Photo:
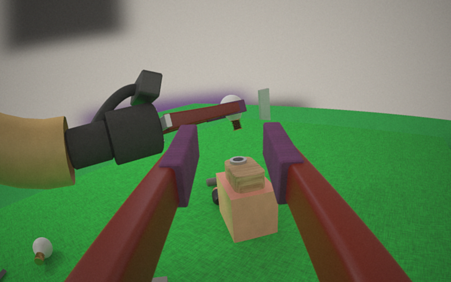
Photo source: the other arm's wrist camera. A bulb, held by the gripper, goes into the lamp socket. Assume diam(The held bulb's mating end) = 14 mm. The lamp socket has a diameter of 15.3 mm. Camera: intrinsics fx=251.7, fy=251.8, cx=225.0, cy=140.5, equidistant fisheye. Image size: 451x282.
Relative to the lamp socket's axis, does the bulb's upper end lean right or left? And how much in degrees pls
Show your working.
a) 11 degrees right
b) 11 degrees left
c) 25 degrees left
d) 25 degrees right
Leading end at (238, 129)
30 mm back along its center line: (232, 108)
If it were straight, that would be at (236, 107)
The difference has a component of 4.3 px left
At about 0.76 px/mm, that's 4.3 / 0.76 = 5.7 mm
Its upper end leans asin(5.7 / 30) = 11° that way, so its leading end points right
So: b
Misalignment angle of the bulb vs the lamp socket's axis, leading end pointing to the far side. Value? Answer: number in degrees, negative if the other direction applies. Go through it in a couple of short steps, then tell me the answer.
If it were straight, the bulb would be seen about 76° from end-on
It's seen about 89° from end-on
Its upper end leans 89 - 76 = 13° to the far side, so its leading end points to the near side
So: -13
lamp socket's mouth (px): (238, 159)
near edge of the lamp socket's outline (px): (238, 161)
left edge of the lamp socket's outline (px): (232, 159)
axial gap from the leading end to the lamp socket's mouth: 41.0 mm
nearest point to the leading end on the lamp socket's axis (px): (236, 130)
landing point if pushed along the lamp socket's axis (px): (240, 158)
